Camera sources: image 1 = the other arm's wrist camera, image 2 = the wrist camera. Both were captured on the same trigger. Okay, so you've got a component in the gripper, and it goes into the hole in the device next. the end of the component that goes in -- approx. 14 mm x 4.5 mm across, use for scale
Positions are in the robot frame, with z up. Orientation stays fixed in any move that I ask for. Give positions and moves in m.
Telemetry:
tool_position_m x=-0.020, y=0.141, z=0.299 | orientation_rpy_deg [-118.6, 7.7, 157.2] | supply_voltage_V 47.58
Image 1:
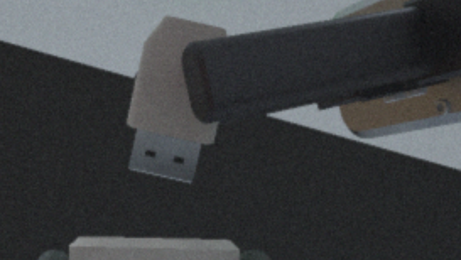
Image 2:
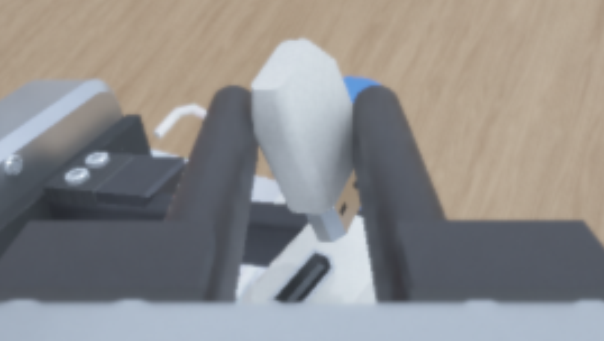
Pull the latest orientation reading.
[-118.6, 7.7, 157.2]

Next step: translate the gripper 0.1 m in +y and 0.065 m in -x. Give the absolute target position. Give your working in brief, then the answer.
Now at x=-0.020, y=0.141, z=0.299
Move by x=-0.065, y=0.100, z=0.000
x: -0.020 - 0.065 = -0.085
y: 0.141 + 0.100 = 0.241
z: 0.299 + 0.000 = 0.299
Answer: x=-0.085, y=0.241, z=0.299
